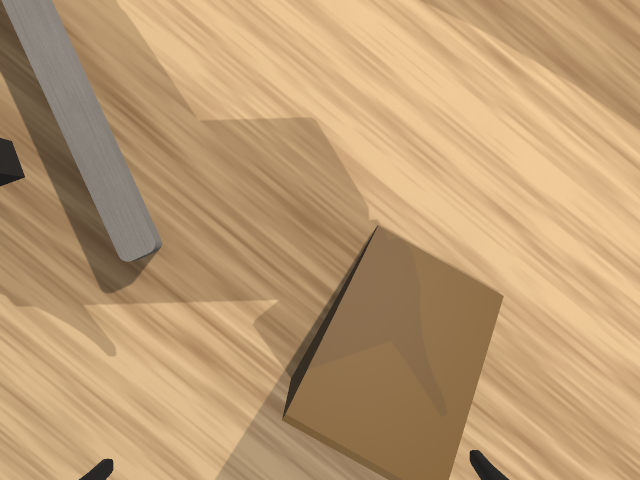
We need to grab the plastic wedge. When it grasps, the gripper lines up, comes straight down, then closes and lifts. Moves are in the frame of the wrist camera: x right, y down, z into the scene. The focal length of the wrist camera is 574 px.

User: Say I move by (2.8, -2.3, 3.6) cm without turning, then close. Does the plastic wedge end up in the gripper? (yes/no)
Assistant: yes
